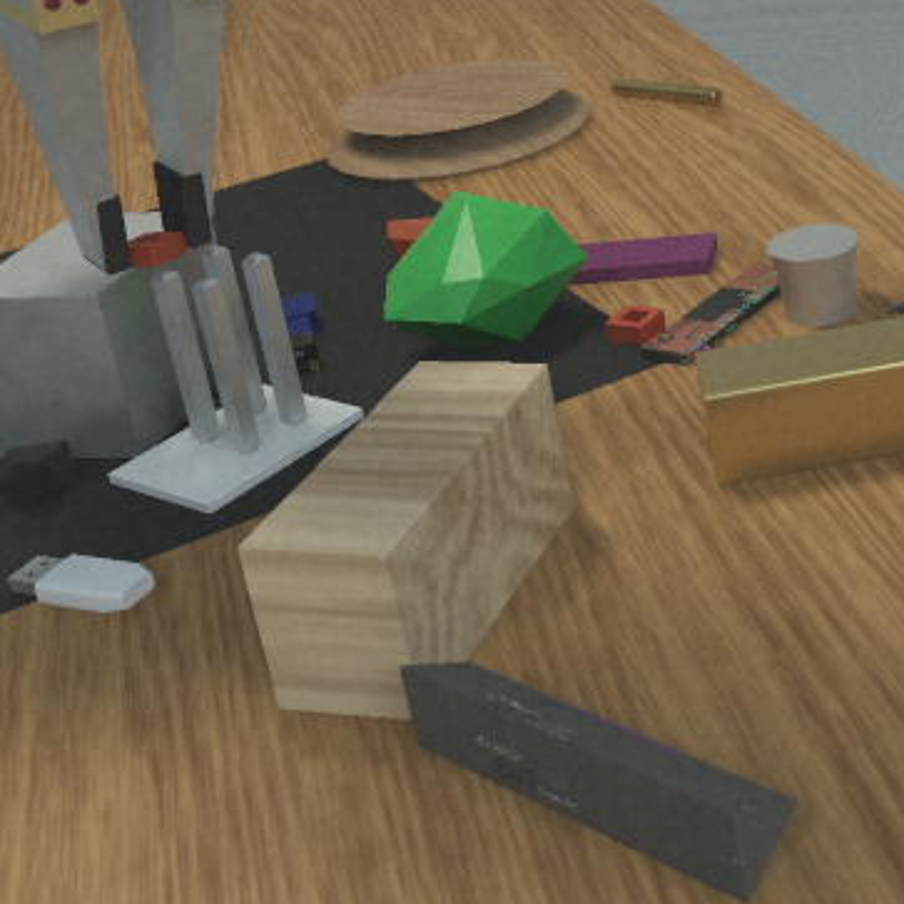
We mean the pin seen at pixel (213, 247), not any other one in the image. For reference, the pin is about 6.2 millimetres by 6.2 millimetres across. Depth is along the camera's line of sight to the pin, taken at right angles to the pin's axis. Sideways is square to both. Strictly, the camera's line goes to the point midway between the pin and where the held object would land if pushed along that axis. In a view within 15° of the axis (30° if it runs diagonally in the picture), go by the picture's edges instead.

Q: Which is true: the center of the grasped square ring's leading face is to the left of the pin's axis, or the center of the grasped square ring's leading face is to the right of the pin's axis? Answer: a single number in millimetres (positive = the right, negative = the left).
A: -18
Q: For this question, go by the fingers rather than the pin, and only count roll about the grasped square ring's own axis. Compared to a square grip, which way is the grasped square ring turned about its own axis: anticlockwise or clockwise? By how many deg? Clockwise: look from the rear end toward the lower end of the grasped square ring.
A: anticlockwise, 25 deg
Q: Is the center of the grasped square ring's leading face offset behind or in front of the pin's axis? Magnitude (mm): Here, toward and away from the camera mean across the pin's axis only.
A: Unclear from this view: somewhere between 7 mm in front and 3 mm behind. I'd look again from closer, or from another side.
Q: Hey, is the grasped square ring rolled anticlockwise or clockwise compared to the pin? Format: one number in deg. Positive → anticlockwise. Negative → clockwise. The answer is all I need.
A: 12
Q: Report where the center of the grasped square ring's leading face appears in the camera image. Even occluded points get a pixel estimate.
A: (153, 260)
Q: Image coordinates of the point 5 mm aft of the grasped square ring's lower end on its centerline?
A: (150, 245)
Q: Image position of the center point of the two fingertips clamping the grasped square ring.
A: (148, 249)
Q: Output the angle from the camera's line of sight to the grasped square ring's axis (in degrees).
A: 77 deg
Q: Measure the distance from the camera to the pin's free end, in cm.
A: 59.8 cm
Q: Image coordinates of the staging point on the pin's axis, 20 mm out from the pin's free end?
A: (199, 189)
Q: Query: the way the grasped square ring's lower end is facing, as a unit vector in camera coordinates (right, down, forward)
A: [0.14, 0.96, 0.23]
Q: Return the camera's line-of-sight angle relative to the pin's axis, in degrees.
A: 71 deg
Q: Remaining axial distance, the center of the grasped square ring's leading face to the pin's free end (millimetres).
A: 2 mm
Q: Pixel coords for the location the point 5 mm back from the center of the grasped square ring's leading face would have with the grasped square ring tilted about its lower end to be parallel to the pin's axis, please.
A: (150, 245)
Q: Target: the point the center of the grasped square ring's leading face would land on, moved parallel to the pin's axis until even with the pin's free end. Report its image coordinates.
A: (155, 265)
